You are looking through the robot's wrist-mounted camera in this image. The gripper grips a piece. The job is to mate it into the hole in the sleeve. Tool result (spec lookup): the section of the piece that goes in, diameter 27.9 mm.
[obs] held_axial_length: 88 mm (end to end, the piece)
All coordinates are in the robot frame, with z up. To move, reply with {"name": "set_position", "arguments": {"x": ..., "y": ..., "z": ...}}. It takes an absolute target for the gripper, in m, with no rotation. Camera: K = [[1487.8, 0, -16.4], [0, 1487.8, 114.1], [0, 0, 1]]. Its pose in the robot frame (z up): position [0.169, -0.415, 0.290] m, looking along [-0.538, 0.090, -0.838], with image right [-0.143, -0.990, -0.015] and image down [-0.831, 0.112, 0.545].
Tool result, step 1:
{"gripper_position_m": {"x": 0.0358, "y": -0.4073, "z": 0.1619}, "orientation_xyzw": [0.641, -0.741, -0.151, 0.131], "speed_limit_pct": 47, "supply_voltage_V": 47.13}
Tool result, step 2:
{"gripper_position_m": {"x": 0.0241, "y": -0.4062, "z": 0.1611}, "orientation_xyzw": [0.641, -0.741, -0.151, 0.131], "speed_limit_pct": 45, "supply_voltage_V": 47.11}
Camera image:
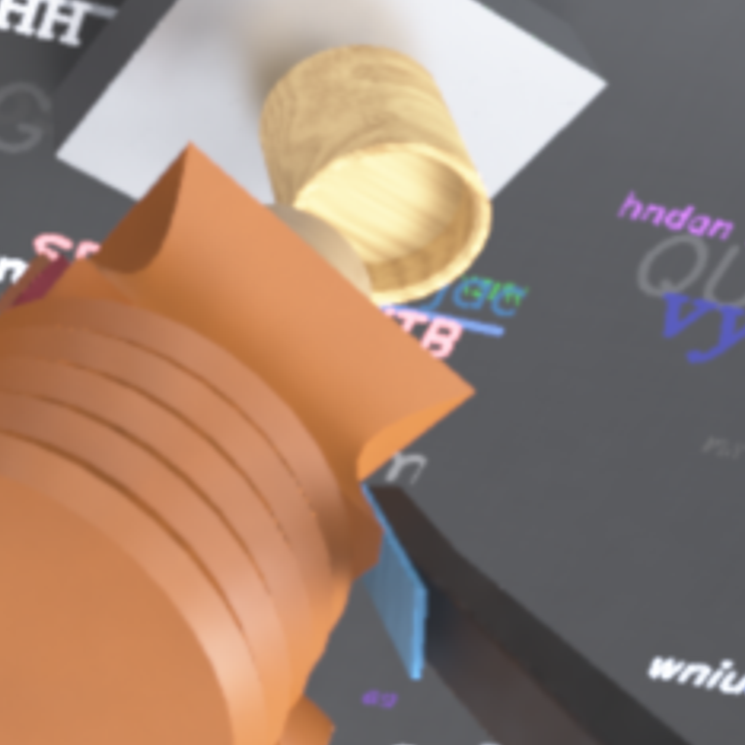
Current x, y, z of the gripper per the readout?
{"x": 0.0241, "y": -0.4062, "z": 0.1611}

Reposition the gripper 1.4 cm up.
{"name": "set_position", "arguments": {"x": 0.0241, "y": -0.4062, "z": 0.1751}}

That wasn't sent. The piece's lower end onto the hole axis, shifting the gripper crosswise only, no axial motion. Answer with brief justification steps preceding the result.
Now at {"x": 0.0241, "y": -0.4062, "z": 0.1611}
Move by {"x": -0.0022, "y": -0.0181, "z": 0.0000}
x: 0.0241 - 0.0022 = 0.0219
y: -0.4062 - 0.0181 = -0.4243
z: 0.1611 + 0.0000 = 0.1611
=> {"name": "set_position", "arguments": {"x": 0.0219, "y": -0.4243, "z": 0.1611}}
